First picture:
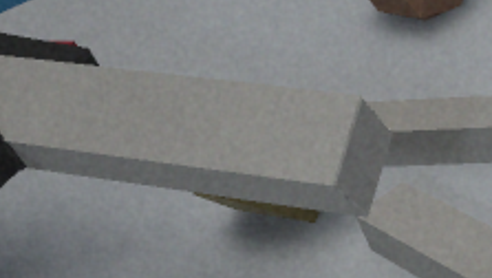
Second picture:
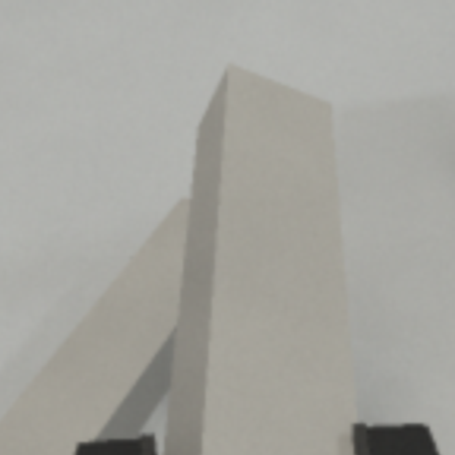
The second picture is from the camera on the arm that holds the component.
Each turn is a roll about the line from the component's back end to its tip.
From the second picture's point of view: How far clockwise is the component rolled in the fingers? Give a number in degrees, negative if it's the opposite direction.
+25
